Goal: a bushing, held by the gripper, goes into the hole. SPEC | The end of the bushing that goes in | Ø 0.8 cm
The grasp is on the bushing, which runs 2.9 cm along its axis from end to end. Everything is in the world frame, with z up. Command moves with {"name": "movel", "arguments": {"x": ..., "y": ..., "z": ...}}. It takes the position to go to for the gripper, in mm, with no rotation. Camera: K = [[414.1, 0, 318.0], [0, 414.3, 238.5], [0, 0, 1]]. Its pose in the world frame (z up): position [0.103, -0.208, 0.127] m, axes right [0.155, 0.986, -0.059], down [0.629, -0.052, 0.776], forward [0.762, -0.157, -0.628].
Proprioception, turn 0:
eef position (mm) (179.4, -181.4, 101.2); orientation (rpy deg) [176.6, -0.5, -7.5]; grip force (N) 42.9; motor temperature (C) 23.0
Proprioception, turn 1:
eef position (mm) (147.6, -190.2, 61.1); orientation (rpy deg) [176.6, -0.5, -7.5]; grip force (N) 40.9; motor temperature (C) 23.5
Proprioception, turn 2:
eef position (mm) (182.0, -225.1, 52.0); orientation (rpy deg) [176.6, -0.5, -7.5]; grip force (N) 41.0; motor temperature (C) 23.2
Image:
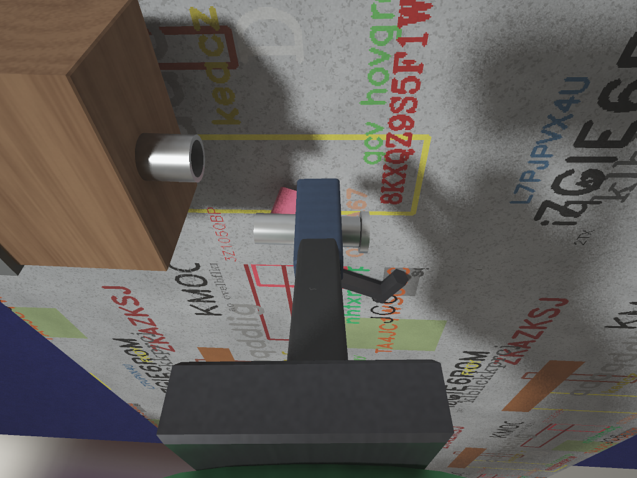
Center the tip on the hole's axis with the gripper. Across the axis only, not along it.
{"name": "movel", "arguments": {"x": 167.2, "y": -222.9, "z": 43.3}}
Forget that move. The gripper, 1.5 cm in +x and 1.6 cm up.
{"name": "movel", "arguments": {"x": 197.0, "y": -225.1, "z": 68.0}}
